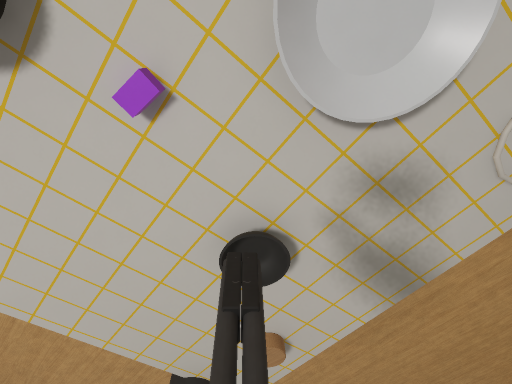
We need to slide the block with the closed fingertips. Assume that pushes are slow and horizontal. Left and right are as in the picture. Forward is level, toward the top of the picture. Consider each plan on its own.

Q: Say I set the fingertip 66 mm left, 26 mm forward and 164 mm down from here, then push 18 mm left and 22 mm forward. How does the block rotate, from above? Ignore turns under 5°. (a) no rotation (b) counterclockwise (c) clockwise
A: b

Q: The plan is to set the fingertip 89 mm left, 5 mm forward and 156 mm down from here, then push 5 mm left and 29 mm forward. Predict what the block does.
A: It slides, and turns clockwise by about 25° (seen from above).

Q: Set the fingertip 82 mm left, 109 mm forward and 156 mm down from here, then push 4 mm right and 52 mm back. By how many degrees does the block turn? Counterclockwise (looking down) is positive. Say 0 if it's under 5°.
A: -23

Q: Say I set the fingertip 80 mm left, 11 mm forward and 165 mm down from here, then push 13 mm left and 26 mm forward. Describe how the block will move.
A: It slides, and turns clockwise by about 35° (seen from above).

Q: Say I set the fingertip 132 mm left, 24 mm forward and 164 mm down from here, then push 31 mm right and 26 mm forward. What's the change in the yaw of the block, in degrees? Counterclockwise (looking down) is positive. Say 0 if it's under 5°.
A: -34

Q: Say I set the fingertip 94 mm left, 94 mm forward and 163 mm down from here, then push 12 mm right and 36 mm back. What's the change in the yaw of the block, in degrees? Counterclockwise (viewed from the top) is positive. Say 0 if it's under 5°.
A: -34

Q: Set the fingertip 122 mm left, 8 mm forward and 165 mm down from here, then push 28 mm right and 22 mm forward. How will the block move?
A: It slides, and turns counterclockwise by about 15° (seen from above).

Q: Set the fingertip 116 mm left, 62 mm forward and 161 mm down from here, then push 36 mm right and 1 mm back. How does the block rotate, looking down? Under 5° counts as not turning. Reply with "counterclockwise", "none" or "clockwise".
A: clockwise
